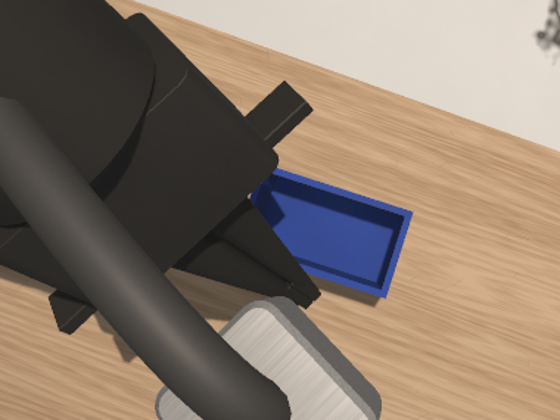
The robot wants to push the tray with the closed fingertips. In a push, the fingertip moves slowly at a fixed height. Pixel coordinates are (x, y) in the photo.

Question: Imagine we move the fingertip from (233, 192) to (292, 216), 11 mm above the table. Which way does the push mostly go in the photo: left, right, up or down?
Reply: right

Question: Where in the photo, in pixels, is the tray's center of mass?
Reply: (326, 230)

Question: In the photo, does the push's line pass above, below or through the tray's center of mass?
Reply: Through it

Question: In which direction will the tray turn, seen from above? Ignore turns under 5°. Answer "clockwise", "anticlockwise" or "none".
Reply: none
